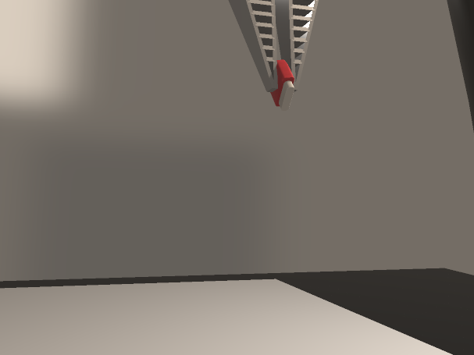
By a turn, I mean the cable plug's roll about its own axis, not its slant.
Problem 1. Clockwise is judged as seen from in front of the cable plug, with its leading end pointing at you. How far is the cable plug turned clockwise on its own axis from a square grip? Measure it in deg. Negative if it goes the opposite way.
-11
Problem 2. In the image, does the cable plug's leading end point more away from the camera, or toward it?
Toward
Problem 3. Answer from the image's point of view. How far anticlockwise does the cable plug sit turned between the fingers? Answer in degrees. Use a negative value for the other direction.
11
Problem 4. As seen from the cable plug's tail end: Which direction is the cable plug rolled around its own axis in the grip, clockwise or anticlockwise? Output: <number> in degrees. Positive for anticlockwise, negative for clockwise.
-11
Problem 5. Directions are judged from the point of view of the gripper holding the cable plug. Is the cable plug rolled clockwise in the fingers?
Yes
